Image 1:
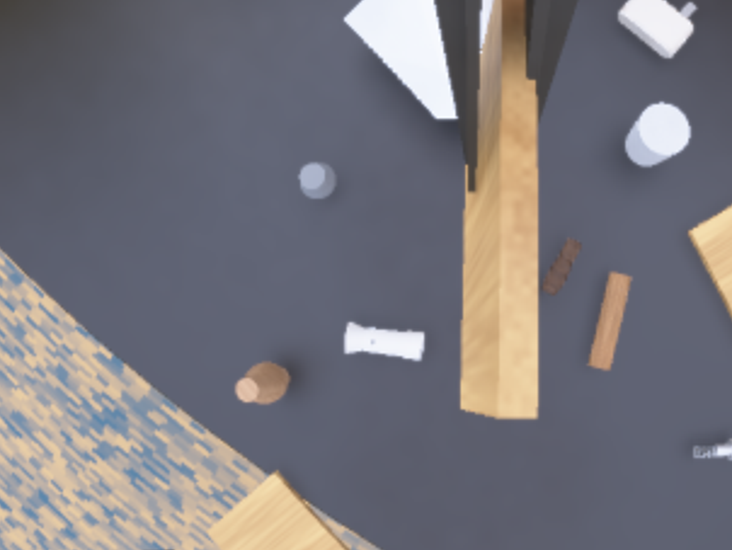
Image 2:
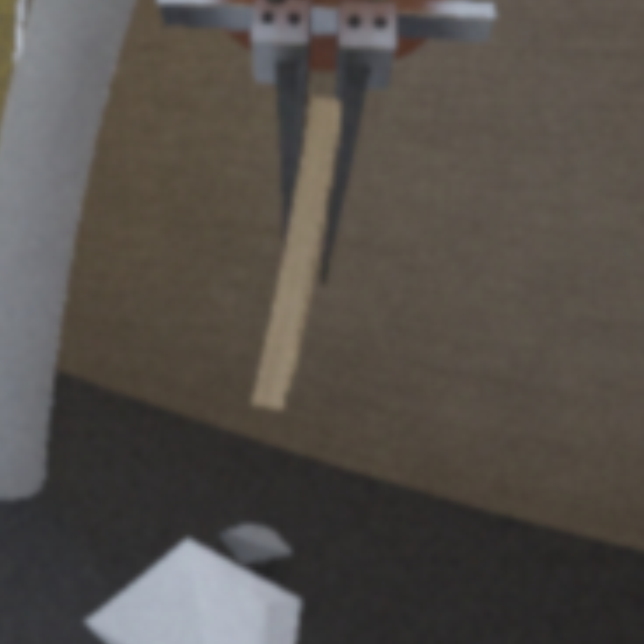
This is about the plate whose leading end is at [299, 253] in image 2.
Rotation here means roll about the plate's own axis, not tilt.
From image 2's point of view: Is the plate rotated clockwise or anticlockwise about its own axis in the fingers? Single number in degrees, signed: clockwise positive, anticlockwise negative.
6
